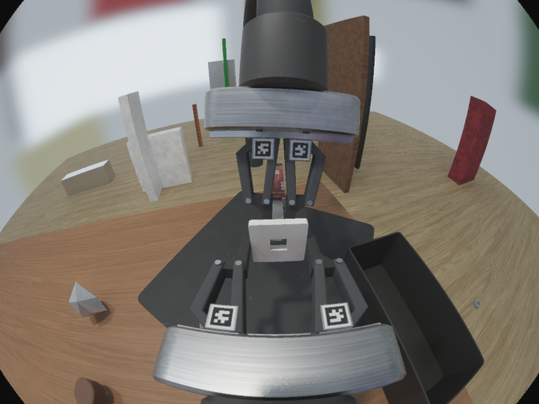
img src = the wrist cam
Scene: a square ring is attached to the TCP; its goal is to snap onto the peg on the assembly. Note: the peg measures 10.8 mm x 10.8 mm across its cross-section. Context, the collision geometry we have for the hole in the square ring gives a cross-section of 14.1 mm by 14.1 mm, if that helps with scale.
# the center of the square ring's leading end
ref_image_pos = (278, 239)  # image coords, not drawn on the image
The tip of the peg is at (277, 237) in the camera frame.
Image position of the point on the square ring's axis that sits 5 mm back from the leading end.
(278, 243)
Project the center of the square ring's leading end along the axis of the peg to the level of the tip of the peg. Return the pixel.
(278, 237)
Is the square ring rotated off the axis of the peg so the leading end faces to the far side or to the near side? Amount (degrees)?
near side, 5 deg
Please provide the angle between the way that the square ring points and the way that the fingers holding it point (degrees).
5 deg
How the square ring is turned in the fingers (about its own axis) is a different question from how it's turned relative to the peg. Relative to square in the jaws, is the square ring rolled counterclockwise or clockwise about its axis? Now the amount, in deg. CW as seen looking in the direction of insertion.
0 deg
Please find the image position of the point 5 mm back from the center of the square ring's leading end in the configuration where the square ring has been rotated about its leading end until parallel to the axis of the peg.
(278, 243)
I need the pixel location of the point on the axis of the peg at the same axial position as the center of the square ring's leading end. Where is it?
(277, 239)
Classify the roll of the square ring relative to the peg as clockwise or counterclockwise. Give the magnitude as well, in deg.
counterclockwise, 4 deg
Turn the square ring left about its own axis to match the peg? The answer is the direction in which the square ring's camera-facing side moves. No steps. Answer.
no
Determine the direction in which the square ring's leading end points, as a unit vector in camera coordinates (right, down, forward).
[0.00, -0.58, 0.82]
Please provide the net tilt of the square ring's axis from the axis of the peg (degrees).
5 deg
